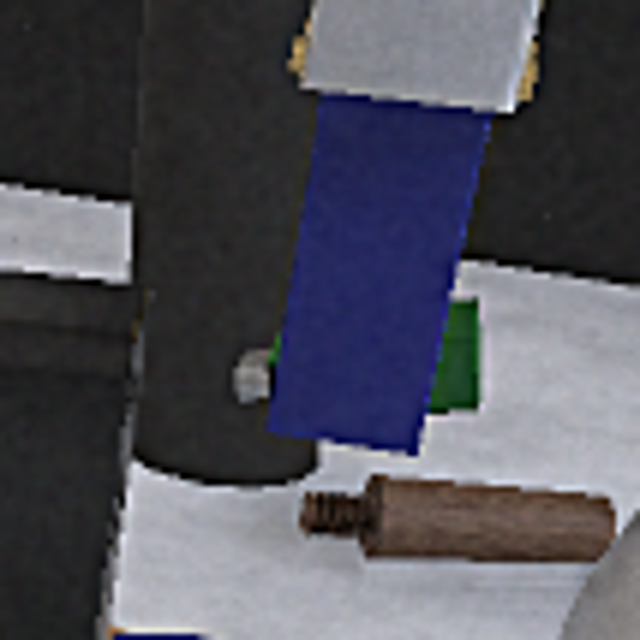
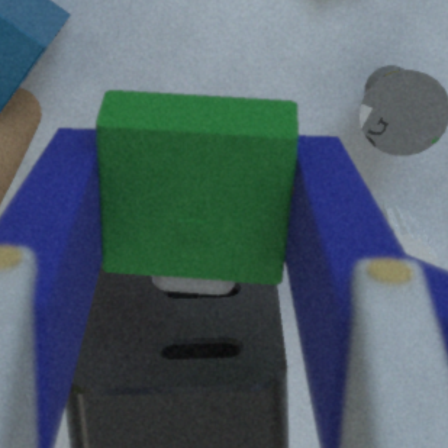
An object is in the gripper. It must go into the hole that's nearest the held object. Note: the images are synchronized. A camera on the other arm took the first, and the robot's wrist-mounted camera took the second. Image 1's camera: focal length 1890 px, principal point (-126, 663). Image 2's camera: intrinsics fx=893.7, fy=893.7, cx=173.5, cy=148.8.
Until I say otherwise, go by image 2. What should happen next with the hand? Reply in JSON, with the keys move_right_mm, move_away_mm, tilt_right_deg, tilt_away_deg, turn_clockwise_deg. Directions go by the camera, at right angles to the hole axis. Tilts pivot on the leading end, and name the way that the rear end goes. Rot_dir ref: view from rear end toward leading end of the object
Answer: {"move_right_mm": 0.5, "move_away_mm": 4.8, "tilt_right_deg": -4, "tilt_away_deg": 15, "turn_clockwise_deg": -3}

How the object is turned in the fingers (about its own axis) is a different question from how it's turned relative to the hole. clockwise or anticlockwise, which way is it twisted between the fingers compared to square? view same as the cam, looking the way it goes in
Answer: clockwise

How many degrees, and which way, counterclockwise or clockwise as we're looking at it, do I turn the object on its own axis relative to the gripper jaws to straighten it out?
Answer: 3.3 degrees counterclockwise

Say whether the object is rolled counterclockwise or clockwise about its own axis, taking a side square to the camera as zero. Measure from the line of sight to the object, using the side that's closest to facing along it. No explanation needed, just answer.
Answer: clockwise
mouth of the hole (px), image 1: (132, 394)
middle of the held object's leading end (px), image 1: (242, 375)
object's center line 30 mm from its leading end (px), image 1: (455, 354)
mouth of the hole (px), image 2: (199, 348)
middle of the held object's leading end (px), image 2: (193, 282)
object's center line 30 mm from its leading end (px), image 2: (197, 131)
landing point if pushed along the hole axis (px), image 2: (198, 363)
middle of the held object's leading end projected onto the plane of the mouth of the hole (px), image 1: (136, 363)
